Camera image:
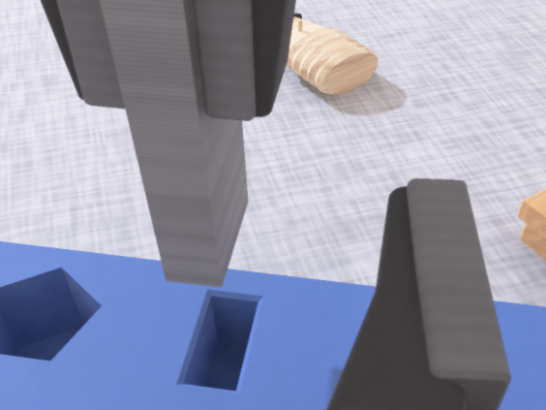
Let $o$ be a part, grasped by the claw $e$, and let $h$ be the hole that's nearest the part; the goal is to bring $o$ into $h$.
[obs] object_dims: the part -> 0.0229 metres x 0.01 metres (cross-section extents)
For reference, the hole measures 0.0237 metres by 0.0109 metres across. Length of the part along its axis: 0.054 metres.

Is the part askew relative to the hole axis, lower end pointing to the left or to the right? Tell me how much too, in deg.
1° right

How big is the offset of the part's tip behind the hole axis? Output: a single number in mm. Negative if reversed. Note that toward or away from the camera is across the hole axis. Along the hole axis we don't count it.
3.8

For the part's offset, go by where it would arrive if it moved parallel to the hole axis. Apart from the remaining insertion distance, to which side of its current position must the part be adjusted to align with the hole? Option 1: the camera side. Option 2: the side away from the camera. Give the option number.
1
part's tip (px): [209, 239]
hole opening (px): [222, 337]
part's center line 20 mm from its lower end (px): [196, 149]
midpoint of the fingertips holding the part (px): [187, 75]
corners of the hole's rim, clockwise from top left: [210, 293], [258, 298], [235, 388], [182, 381]
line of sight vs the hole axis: 37°
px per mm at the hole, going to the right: 4.7
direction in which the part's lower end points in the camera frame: [0.00, 0.66, 0.75]
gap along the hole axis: 25.4 mm
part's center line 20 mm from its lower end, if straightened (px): [198, 149]
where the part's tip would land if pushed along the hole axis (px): [220, 323]
